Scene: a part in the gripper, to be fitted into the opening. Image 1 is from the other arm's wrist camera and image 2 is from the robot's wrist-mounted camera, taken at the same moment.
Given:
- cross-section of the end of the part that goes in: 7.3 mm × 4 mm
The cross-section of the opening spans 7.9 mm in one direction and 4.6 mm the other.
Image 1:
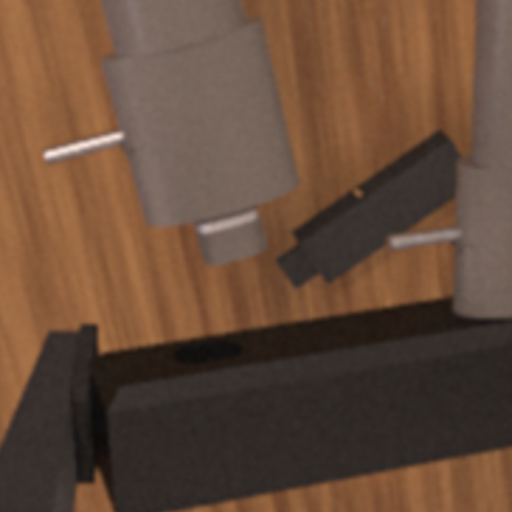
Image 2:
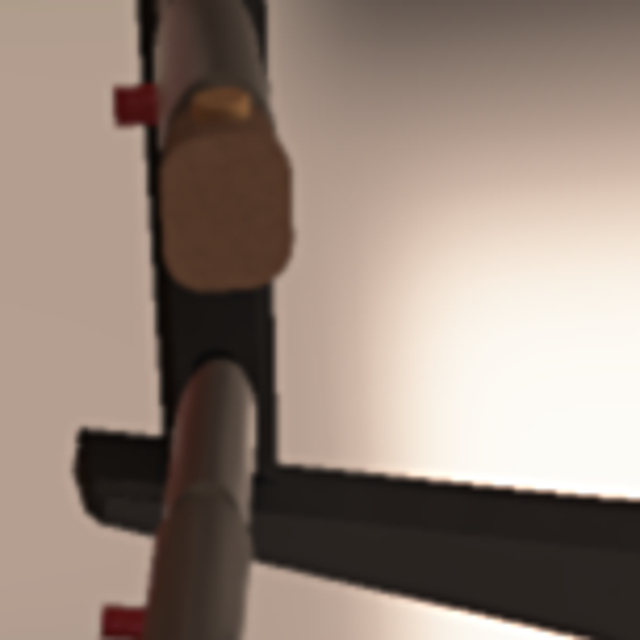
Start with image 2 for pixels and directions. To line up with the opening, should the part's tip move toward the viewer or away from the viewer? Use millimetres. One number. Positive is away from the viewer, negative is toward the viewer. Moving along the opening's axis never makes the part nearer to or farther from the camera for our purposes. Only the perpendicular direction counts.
4

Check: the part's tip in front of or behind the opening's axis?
in front

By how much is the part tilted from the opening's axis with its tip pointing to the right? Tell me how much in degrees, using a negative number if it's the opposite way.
7

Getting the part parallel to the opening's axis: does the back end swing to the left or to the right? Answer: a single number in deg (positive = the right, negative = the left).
7

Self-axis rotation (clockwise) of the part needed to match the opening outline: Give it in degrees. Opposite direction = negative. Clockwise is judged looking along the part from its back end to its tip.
-7

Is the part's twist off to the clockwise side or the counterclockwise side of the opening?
clockwise

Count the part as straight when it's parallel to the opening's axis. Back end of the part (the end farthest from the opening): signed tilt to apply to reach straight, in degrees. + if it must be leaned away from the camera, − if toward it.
-10°

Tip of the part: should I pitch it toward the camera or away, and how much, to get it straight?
Away, 10°
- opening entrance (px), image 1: (207, 352)
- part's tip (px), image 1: (236, 254)
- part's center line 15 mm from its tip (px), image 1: (202, 124)
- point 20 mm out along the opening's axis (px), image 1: (198, 185)
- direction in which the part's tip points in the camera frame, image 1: [0.23, 0.90, 0.37]
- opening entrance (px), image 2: (215, 384)
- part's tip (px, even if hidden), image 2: (218, 398)
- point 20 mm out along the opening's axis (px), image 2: (224, 472)
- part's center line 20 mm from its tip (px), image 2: (205, 526)
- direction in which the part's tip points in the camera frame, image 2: [0.15, -0.68, 0.72]
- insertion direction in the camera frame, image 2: [0.07, -0.54, 0.84]
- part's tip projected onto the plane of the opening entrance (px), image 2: (213, 350)
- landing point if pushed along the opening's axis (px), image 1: (239, 346)

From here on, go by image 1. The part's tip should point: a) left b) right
a

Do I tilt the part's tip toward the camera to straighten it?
No.

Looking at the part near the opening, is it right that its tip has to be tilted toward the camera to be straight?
No
